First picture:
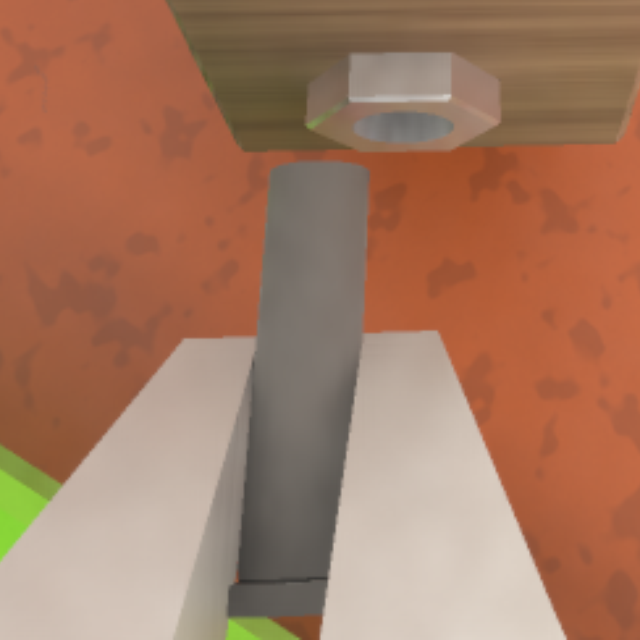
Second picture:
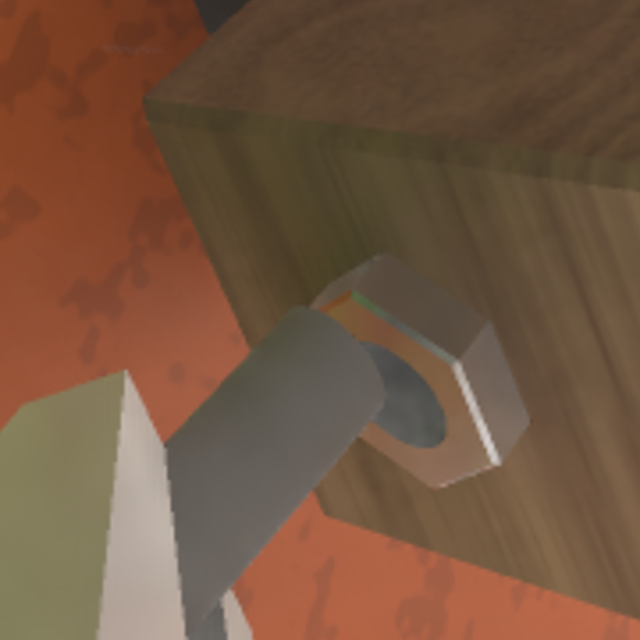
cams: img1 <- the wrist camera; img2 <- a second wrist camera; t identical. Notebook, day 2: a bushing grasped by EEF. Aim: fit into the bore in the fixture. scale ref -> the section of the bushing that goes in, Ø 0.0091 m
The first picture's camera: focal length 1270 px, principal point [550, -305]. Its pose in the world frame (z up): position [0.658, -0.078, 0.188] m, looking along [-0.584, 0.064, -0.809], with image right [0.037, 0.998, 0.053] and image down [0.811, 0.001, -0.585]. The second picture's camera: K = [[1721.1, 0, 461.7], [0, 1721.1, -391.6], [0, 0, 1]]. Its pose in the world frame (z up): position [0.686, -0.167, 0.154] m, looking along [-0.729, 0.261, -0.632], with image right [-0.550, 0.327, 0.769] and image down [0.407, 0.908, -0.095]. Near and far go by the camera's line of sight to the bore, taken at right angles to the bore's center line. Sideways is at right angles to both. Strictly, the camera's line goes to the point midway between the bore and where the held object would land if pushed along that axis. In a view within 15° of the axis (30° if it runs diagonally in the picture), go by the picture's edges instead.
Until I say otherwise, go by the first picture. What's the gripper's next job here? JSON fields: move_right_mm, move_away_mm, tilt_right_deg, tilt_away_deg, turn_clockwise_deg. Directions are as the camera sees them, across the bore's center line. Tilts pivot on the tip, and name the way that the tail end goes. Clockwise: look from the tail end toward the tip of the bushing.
{"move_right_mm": 7.5, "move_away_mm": 0.7, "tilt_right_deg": 0, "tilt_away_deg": -3, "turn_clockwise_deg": 0}
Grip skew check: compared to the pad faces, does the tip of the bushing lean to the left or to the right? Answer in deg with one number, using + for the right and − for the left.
0
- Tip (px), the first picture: [319, 172]
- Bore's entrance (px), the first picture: [403, 127]
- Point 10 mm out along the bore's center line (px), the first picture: [399, 239]
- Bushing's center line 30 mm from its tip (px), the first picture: [296, 568]
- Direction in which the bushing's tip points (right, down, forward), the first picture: [-0.04, -0.84, 0.54]
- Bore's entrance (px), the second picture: [392, 394]
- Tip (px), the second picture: [334, 359]
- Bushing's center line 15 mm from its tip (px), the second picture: [183, 529]
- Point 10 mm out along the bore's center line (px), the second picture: [307, 502]
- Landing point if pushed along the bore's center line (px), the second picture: [370, 316]
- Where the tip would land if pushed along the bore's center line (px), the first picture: [323, 125]
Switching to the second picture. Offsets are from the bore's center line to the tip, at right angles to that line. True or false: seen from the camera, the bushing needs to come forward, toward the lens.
False
